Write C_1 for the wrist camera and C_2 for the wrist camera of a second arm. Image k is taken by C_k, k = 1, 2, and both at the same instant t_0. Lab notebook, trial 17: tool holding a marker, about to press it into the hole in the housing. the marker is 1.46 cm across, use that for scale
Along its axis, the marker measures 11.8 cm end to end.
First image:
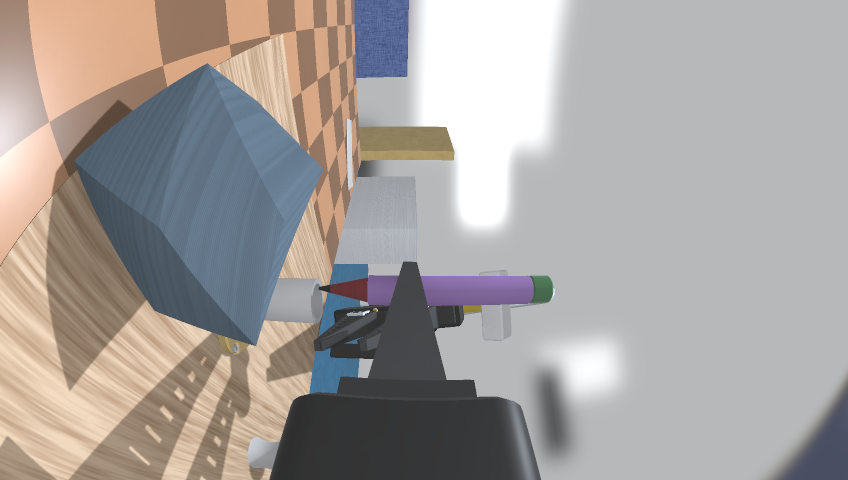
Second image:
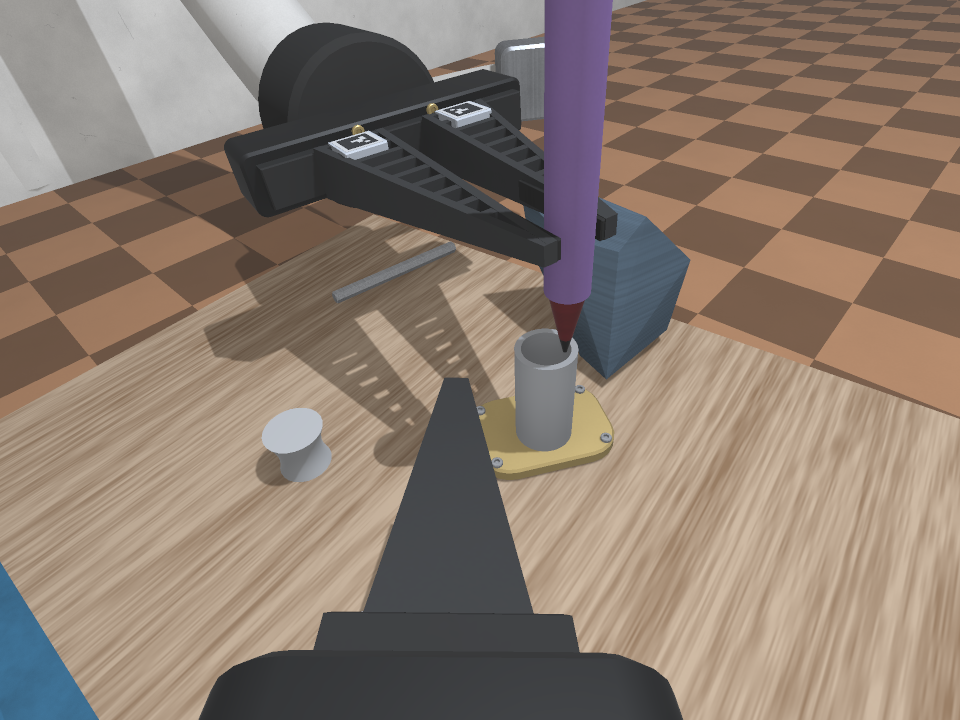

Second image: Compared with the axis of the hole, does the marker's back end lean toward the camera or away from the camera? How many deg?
1° toward
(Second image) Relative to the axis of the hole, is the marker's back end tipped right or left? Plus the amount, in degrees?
1° left
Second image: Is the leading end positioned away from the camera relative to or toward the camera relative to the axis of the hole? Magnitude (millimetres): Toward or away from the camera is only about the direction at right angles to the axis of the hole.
1.2 mm toward
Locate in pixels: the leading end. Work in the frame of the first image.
[319, 288]
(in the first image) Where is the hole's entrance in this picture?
[317, 301]
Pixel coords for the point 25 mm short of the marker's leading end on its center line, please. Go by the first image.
[368, 289]
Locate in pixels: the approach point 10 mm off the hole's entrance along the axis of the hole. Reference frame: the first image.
[337, 301]
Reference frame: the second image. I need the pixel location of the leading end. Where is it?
[564, 351]
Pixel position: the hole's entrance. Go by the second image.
[546, 348]
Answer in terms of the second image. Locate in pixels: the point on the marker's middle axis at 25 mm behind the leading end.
[567, 291]
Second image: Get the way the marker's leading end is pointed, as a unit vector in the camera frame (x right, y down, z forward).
[0.08, 0.74, 0.67]
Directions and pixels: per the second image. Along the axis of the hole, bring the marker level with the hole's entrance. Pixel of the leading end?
[564, 351]
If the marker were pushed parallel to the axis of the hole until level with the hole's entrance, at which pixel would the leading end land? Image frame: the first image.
[318, 288]
